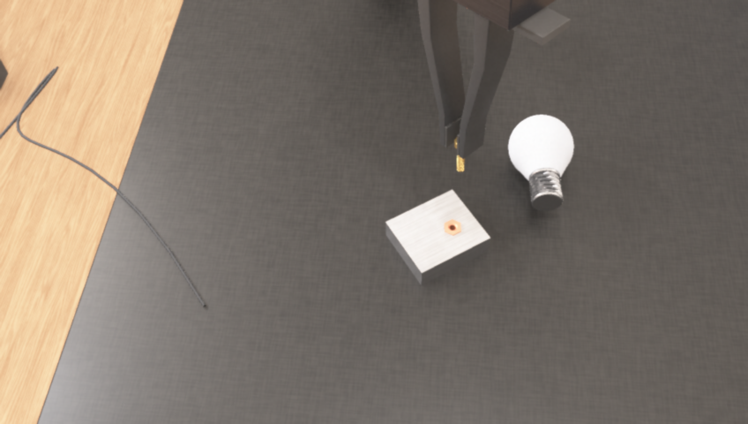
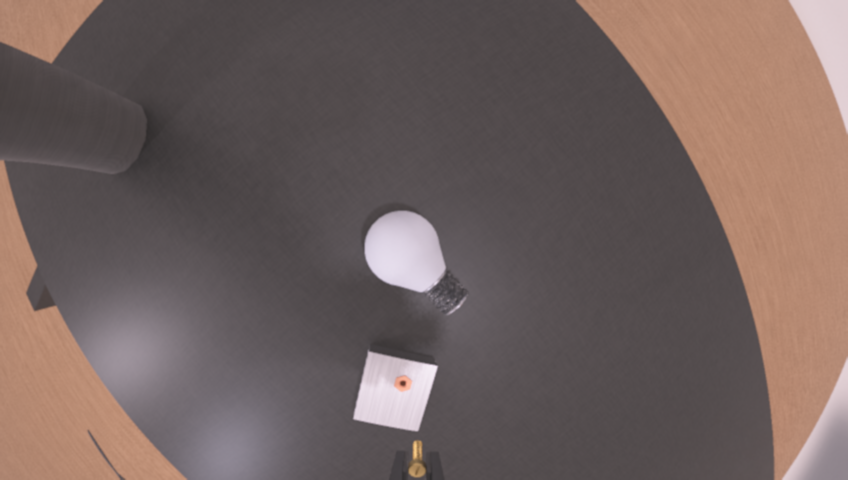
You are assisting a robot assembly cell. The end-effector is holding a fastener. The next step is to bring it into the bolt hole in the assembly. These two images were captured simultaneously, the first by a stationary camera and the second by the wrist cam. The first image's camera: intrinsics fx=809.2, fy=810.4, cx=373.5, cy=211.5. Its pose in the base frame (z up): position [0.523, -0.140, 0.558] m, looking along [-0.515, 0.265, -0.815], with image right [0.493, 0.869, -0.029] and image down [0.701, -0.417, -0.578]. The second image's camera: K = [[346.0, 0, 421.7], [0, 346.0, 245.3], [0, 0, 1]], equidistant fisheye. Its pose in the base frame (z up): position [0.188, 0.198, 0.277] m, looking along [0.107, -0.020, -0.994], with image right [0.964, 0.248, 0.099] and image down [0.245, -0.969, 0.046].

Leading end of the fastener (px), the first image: [460, 169]
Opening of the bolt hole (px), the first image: [452, 226]
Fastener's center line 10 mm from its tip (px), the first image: [460, 159]
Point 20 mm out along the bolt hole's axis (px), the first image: [454, 212]
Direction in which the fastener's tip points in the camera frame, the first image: [0.06, 0.66, 0.74]
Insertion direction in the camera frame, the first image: [0.03, 0.58, 0.82]
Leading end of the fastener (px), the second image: [417, 443]
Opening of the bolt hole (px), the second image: [403, 384]
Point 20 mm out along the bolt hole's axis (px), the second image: [404, 395]
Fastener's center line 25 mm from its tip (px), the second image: [417, 467]
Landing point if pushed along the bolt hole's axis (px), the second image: [409, 386]
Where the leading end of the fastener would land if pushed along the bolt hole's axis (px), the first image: [454, 232]
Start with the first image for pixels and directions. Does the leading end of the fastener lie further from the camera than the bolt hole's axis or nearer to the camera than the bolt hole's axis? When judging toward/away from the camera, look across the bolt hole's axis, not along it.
Nearer
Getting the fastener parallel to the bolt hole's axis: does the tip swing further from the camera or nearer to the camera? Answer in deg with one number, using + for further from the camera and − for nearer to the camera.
+6
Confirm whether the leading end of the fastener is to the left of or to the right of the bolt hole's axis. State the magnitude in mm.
Right, 2.0 mm
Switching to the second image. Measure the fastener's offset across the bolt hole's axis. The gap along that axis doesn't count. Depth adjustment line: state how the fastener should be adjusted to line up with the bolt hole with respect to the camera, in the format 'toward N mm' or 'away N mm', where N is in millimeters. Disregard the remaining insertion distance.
toward 3.2 mm
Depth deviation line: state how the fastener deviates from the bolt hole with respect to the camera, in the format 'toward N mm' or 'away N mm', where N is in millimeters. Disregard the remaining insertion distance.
away 3.2 mm
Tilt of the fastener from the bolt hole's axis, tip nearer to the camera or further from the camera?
Further
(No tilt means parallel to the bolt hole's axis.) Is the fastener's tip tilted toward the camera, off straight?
No.
